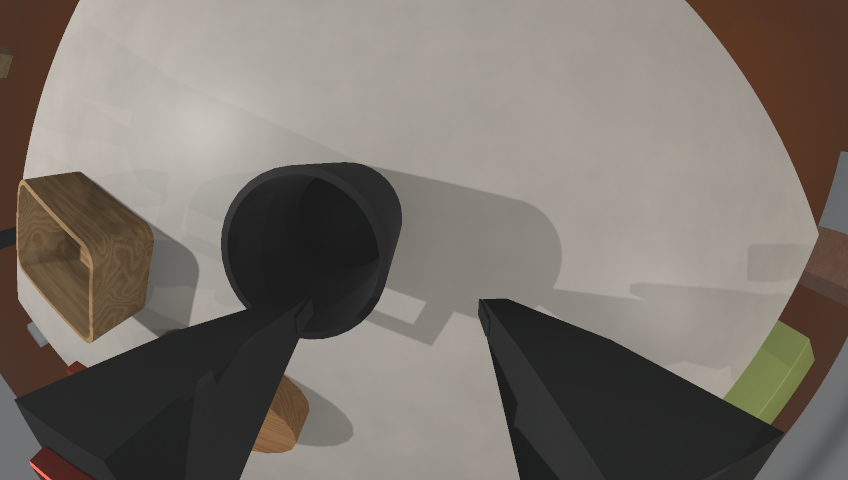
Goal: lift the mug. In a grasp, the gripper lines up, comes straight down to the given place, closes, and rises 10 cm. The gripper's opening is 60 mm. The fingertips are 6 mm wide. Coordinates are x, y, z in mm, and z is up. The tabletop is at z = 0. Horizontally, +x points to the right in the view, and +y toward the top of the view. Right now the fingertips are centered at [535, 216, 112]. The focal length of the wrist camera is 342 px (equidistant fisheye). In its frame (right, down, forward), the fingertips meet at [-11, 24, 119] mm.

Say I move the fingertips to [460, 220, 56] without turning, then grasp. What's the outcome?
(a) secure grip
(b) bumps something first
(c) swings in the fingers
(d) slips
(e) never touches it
a

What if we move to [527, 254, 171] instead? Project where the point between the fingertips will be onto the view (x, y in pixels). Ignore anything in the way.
[310, 249]

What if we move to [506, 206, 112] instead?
[318, 330]

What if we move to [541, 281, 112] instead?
[409, 118]

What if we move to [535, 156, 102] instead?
[400, 414]
